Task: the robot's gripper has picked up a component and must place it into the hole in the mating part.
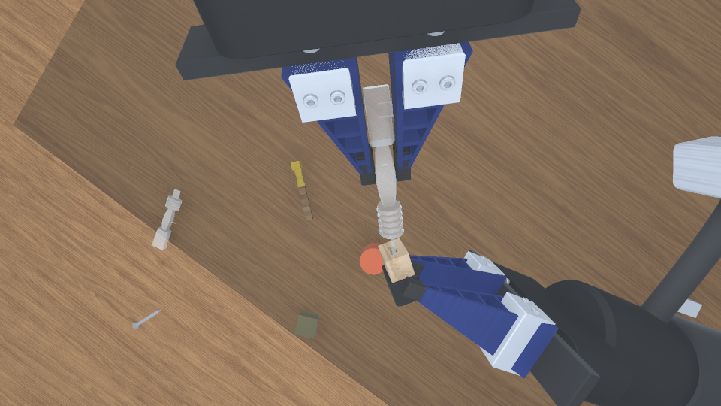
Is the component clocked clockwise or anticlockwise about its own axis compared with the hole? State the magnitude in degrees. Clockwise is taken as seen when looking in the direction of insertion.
Unclear from this view: somewhere between 26.0° clockwise and 2.0° anticlockwise. I'd look again from closer, or from another side.
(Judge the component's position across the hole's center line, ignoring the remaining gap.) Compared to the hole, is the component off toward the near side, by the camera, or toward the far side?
Toward the near side, 4.1 mm.
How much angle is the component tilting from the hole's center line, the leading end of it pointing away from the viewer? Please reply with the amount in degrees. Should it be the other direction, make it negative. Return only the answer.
-1.0
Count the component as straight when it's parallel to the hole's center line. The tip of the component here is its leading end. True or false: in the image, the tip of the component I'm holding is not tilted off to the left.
False
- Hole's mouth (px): (392, 249)
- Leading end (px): (393, 251)
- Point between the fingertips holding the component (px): (385, 176)
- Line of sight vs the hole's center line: 61.5°
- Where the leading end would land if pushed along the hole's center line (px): (394, 253)
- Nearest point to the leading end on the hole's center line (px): (391, 247)
